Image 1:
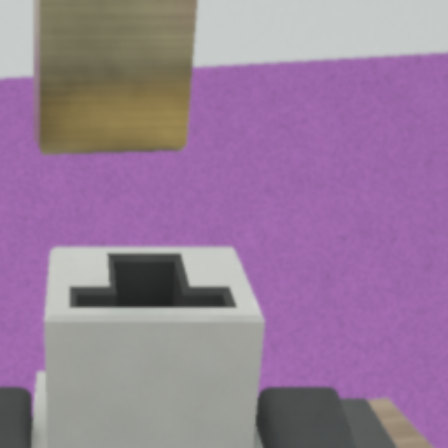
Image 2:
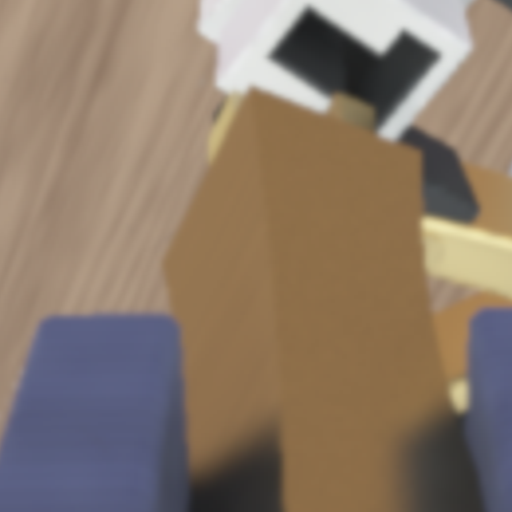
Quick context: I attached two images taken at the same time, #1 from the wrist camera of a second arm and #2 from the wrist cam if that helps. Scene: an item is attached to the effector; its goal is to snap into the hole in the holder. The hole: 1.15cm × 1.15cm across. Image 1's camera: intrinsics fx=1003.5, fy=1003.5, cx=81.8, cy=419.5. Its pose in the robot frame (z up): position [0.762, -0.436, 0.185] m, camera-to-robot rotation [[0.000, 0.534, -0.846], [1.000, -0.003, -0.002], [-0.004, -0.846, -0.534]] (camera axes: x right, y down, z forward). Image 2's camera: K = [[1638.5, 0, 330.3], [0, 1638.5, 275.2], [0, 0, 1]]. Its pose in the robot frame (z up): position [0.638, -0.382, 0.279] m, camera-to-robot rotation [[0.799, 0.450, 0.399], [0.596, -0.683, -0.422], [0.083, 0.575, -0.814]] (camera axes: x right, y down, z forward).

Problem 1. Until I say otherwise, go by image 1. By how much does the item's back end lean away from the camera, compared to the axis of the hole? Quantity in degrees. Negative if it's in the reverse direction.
-2
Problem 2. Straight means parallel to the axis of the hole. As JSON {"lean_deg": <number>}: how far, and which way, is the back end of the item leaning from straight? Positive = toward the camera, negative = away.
{"lean_deg": 2}
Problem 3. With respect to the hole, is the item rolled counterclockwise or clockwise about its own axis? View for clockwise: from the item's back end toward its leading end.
counterclockwise
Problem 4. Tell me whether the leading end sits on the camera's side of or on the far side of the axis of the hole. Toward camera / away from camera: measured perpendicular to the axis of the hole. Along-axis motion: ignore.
far side
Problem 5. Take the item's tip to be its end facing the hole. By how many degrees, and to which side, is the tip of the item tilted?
2° to the left
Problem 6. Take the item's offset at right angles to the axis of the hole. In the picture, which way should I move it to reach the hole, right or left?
right
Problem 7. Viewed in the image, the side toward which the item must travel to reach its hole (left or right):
Right
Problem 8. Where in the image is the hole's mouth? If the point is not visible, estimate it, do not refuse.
(148, 278)
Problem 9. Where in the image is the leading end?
(98, 134)
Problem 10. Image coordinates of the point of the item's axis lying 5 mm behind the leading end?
(100, 68)
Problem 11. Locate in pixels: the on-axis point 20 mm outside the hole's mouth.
(157, 11)
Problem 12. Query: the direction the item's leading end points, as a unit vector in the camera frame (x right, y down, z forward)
[-0.02, 0.86, 0.51]
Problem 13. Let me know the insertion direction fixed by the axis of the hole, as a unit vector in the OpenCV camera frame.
[0.00, 0.88, 0.47]
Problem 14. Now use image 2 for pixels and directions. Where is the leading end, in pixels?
(281, 135)
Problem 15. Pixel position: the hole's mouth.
(344, 69)
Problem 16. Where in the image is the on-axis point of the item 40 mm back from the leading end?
(314, 436)
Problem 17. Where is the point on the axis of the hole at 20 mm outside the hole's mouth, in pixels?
(352, 180)
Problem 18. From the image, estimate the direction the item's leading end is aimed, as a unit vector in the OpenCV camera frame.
[-0.08, -0.54, 0.84]
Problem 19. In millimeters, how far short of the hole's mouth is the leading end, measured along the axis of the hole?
11 mm
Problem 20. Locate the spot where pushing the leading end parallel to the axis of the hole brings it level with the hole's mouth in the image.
(281, 79)
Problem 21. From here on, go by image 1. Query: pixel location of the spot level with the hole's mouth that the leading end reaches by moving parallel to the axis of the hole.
(97, 262)
